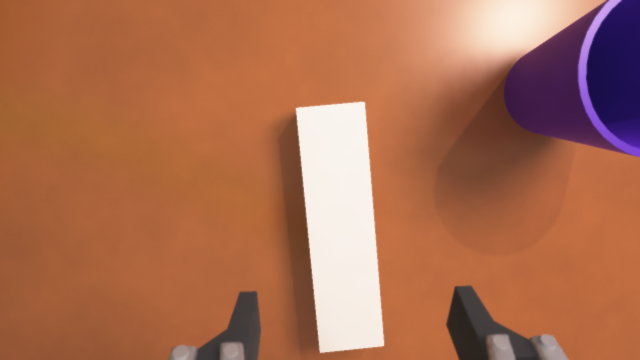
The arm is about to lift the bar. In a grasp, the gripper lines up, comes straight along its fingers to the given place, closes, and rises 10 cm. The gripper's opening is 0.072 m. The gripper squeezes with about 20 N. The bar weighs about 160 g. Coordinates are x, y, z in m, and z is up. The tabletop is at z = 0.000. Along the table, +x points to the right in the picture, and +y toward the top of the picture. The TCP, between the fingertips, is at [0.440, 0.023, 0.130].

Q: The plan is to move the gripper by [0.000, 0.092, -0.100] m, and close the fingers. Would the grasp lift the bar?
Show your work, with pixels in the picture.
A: Open fingertips: [275, 89] and [396, 88]
Their height above the table: 0.030 m
Way in: clear.
The fingers overlap it by 0.002 m from their tips.
They meet a corner or a slope.
That's too steep for friction to hold.
Answer: No.
